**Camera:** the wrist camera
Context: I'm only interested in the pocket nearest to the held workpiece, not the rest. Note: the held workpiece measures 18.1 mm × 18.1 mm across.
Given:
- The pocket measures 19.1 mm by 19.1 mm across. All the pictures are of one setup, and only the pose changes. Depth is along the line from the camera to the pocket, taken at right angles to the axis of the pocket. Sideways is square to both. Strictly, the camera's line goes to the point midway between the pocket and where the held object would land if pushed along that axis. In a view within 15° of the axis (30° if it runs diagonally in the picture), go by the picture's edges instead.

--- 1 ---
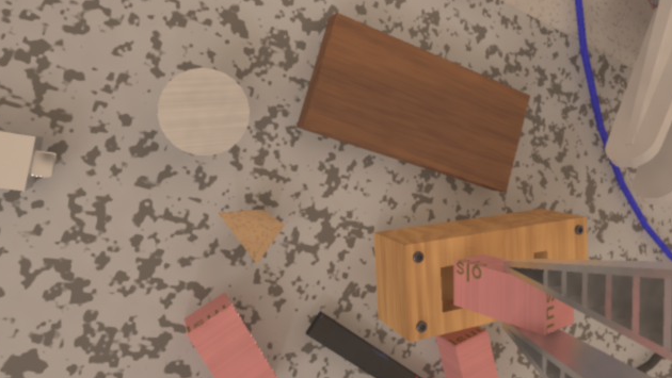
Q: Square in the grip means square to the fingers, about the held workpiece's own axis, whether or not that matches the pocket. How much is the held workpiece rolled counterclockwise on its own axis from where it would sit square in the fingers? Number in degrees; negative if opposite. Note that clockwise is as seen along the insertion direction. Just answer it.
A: 0
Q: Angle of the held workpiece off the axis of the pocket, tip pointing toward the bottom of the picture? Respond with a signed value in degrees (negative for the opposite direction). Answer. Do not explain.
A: +6
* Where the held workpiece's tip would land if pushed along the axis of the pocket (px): (462, 276)
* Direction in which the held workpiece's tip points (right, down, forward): [-0.62, -0.01, 0.78]
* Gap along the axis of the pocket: 3.8 mm

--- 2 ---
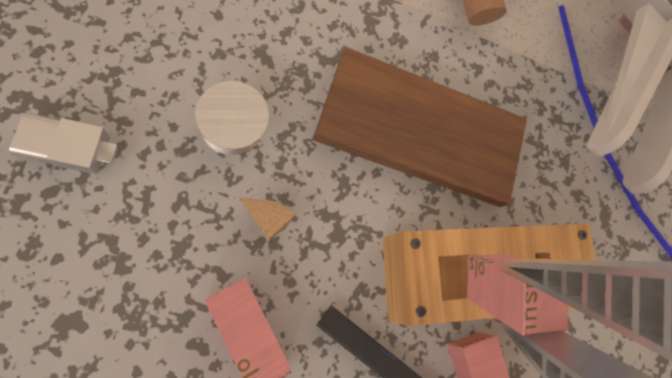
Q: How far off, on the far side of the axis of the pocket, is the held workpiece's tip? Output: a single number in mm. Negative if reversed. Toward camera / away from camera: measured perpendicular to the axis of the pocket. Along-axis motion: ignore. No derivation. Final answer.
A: +6.2
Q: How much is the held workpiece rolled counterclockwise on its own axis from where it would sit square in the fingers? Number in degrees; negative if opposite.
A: 0
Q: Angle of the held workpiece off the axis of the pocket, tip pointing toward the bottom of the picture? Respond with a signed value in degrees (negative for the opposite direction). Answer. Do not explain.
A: -15
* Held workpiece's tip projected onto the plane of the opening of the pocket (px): (472, 275)
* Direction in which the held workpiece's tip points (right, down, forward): [-0.29, -0.02, 0.96]
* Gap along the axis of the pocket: 13.3 mm

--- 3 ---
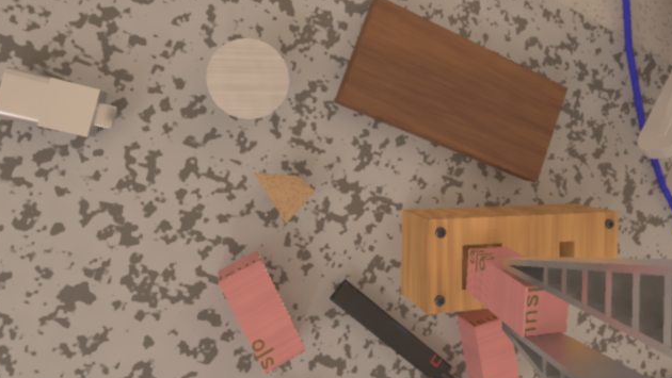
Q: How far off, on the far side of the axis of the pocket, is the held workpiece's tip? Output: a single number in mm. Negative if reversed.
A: 0.0
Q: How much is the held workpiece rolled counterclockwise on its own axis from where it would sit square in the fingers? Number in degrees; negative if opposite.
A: 0
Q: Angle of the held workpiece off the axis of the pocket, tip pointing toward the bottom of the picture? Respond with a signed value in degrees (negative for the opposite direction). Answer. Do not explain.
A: -5
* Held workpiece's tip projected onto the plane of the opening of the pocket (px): (481, 266)
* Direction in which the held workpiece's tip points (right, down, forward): [-0.30, -0.12, 0.95]
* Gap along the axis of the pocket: 3.5 mm

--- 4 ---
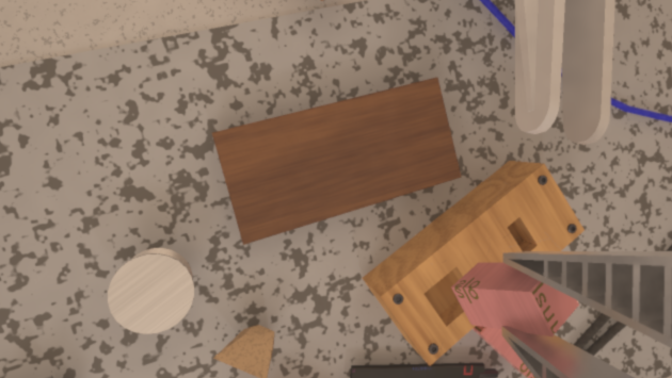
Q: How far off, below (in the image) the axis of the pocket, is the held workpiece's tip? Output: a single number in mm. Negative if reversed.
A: -5.5
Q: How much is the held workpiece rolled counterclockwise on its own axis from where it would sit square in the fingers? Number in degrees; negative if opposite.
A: +27
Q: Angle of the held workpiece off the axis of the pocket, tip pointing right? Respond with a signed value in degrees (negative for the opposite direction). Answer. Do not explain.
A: -14
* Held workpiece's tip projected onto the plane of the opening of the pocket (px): (459, 283)
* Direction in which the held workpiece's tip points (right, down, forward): [-0.51, 0.19, 0.84]
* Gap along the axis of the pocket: 14.3 mm

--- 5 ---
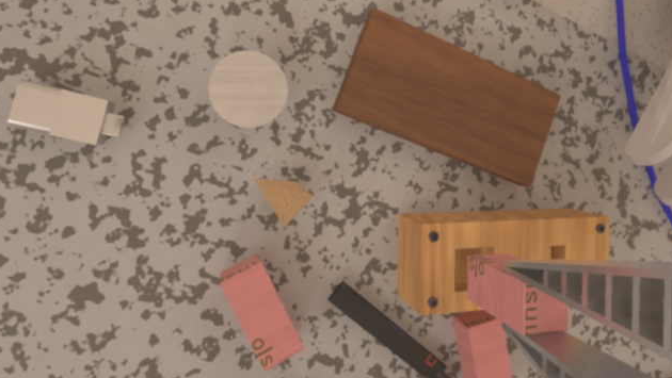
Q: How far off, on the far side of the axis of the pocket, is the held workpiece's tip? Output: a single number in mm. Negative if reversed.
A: 0.0
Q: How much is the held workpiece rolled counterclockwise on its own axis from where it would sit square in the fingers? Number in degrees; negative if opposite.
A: 0
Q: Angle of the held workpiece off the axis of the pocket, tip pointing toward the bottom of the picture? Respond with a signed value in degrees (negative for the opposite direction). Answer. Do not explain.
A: 0
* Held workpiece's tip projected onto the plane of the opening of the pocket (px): (474, 269)
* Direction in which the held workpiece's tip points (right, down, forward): [-0.29, -0.02, 0.96]
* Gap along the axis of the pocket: 11.1 mm

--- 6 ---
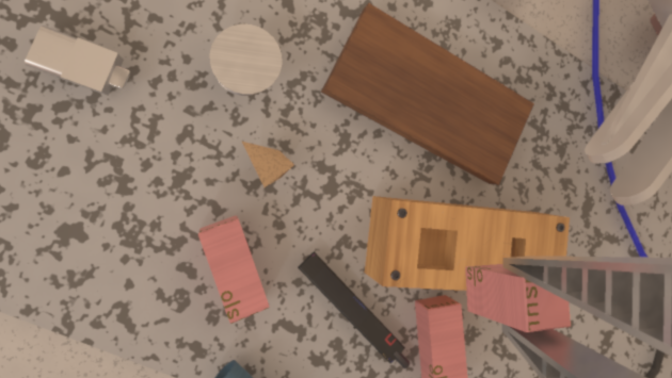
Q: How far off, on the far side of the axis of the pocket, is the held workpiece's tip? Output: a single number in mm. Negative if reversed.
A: +12.8
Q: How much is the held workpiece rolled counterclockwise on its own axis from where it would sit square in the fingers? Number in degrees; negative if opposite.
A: 0
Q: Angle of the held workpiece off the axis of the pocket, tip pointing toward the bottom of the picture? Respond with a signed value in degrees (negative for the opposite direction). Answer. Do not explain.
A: +6
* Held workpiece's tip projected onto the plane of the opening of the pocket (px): (454, 272)
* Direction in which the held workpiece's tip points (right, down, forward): [-0.31, 0.13, 0.94]
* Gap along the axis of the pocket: 29.6 mm

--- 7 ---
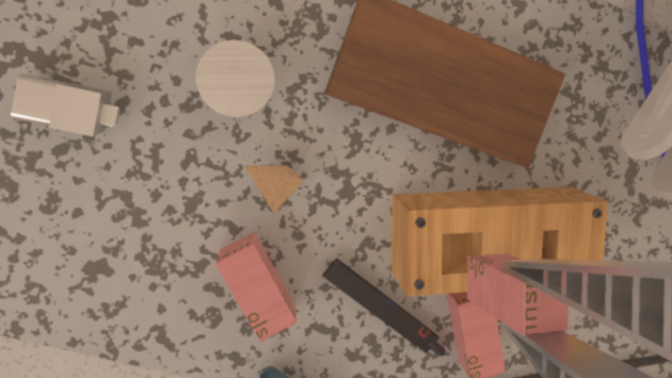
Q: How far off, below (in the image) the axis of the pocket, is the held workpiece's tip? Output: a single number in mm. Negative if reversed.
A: +4.3
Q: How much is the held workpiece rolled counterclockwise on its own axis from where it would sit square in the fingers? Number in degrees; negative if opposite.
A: 0
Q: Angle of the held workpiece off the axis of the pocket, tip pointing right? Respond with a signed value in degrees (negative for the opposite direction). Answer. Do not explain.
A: -5
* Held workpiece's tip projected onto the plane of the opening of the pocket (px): (471, 261)
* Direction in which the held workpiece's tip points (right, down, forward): [-0.29, -0.02, 0.96]
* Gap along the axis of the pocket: 16.4 mm

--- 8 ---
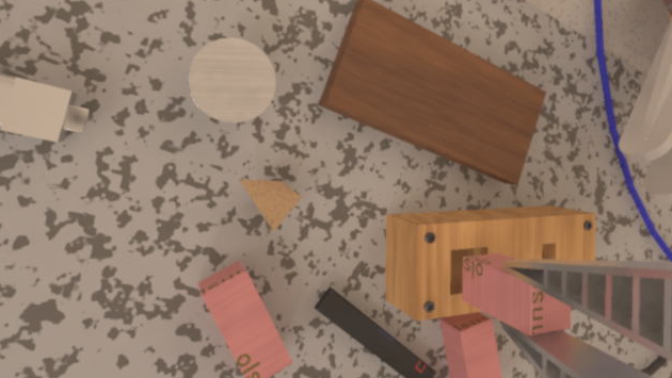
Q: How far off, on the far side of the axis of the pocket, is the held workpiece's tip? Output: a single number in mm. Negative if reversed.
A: +2.5
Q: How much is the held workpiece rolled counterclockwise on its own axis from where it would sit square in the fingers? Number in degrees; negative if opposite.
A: 0
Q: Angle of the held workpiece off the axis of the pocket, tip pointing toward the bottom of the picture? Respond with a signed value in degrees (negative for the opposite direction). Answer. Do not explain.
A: 0
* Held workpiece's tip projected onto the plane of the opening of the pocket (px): (473, 273)
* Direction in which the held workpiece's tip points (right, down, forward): [-0.40, -0.02, 0.92]
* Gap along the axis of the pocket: 4.8 mm
